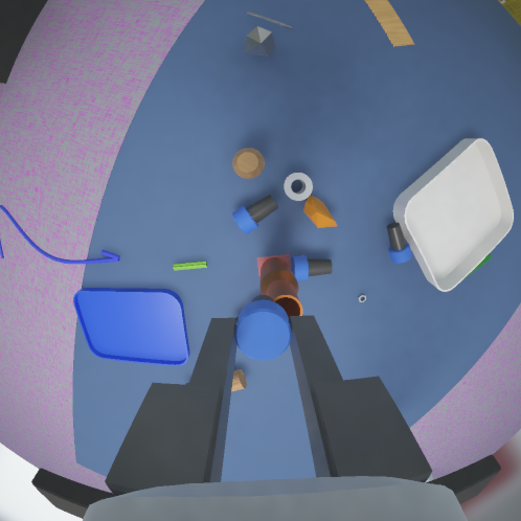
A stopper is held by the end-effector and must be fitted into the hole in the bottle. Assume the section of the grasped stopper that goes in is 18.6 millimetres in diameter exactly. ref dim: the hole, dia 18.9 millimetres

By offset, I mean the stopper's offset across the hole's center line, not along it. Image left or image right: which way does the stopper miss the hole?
Image left
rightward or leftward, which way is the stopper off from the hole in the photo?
leftward
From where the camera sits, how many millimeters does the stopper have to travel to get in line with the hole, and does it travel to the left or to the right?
13.1 mm, to the right
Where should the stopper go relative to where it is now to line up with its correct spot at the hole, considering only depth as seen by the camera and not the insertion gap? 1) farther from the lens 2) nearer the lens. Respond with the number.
1
